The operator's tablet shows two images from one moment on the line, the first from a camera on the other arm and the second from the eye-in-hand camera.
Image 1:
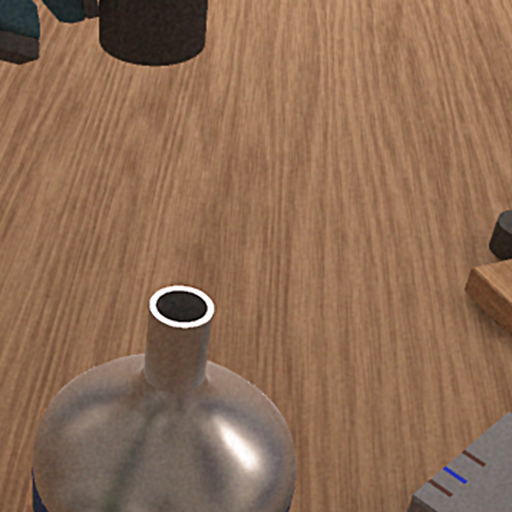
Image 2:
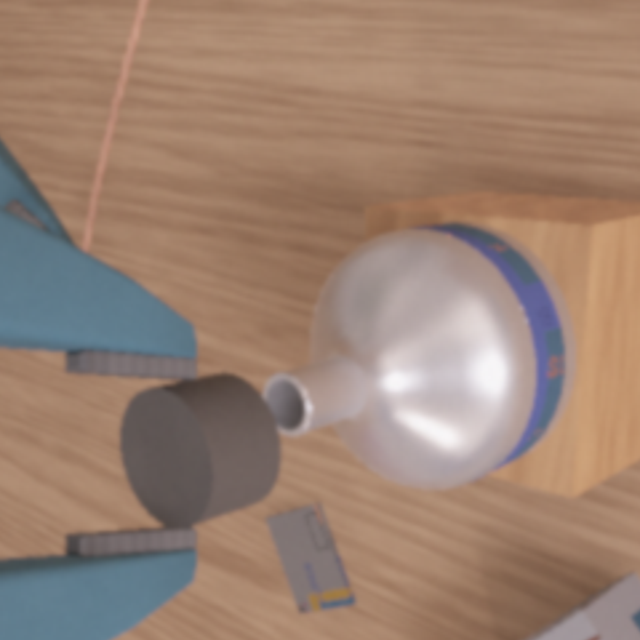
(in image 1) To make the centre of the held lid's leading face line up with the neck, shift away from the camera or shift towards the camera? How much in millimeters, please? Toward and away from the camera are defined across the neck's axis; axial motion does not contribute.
24 mm towards

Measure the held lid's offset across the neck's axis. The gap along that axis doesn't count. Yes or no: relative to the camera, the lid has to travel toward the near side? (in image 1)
Yes

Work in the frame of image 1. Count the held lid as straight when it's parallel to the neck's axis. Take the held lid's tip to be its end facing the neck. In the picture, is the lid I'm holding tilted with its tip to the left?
No

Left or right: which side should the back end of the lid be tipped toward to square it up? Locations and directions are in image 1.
Right

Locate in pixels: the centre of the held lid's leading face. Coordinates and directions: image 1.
(152, 42)

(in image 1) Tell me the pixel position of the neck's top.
(181, 306)

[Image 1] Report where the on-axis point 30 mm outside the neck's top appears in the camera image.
(199, 148)

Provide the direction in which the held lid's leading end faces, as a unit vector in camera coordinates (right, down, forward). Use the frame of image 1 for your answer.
[-0.03, 0.75, 0.66]

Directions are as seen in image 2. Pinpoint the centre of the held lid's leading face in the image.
(234, 439)

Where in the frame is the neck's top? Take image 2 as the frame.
(285, 404)

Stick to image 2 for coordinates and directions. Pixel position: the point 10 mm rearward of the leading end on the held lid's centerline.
(172, 456)

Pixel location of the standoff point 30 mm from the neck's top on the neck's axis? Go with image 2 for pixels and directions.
(143, 450)

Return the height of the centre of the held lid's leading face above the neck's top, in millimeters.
34

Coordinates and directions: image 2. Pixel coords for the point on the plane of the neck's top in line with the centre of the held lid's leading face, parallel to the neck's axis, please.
(402, 382)

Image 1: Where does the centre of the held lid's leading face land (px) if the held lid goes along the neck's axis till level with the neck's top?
(139, 219)

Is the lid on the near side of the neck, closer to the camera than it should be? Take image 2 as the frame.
Yes

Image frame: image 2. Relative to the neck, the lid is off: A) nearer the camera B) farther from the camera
A
